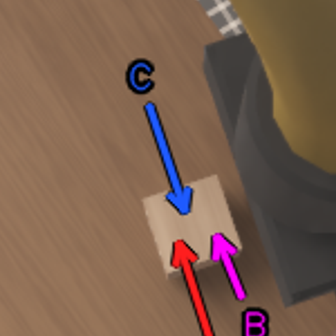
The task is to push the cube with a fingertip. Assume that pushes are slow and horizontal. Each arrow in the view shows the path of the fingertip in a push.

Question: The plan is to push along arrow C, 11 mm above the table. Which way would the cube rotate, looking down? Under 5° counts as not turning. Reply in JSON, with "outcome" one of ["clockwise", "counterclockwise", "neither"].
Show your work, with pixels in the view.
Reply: The push goes from (149, 106) to (184, 209).
In the view, it goes mostly down.
The center of mass is at (191, 228).
The push's line passes through the center of mass.
Pushing down, through the center of mass, slides it with almost no turn.
Answer: {"outcome": "neither"}
